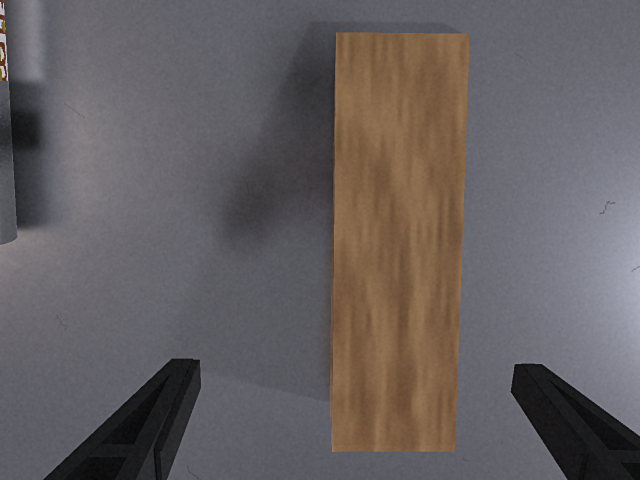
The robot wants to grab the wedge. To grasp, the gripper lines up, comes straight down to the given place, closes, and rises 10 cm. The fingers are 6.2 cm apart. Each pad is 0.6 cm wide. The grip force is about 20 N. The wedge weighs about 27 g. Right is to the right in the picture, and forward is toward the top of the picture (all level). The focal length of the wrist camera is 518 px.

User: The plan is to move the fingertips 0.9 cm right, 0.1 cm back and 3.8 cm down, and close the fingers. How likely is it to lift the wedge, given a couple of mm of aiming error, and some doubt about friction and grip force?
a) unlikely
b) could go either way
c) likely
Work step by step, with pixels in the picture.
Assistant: Open fingertips: (263, 302) and (493, 306)
Their height above the table: 1.0 cm
Way in: clear.
The fingers overlap it by 0.7 cm from their tips.
Width at the pads: 3.2 cm
Once gripped, the pads press on it head-on.
Weight: about 27 g
Center of mass: (392, 293), 0.3 cm horizontally from the middle of where it's gripped
The pads can hold that.
Answer: c

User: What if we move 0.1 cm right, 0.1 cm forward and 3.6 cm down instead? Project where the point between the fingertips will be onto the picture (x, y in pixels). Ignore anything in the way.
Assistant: (351, 299)

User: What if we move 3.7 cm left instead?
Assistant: (171, 376)

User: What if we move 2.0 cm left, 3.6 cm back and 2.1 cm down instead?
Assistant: (270, 456)

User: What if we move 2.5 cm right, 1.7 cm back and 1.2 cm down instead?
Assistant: (461, 412)

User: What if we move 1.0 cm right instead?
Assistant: (405, 375)
